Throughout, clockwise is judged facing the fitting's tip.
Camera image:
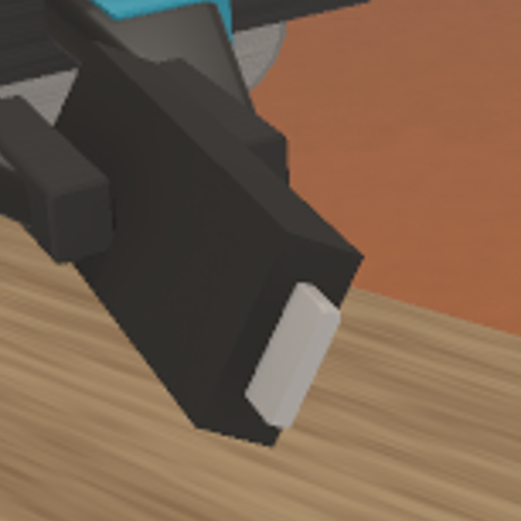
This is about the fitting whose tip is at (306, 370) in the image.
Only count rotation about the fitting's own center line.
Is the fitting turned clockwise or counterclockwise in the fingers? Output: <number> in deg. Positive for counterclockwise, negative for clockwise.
-30
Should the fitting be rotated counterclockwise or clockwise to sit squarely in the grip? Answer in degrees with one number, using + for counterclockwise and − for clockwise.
30
